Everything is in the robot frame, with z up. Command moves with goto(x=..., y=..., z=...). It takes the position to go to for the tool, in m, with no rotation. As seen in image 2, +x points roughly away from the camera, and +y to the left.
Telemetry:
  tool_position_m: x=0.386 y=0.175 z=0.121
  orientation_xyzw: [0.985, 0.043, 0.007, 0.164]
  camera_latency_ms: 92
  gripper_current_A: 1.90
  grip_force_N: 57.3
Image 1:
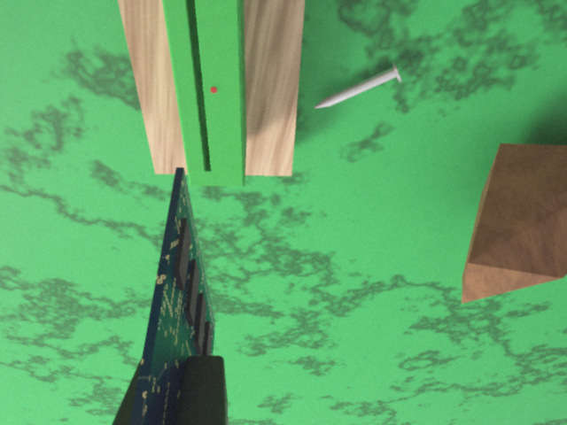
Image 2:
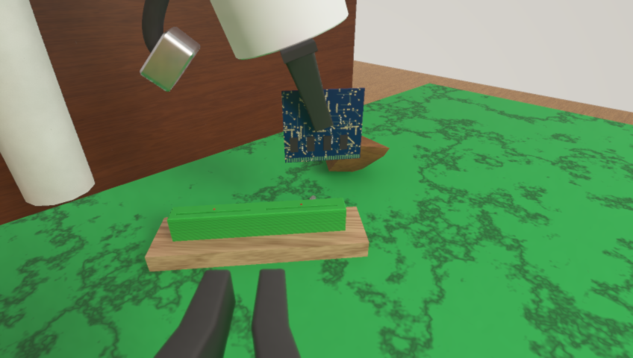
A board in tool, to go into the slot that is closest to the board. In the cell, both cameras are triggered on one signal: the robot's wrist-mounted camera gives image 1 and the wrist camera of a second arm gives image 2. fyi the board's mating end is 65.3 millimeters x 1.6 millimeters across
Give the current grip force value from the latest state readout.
57.3 N
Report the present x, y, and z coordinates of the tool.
x=0.386 y=0.175 z=0.121
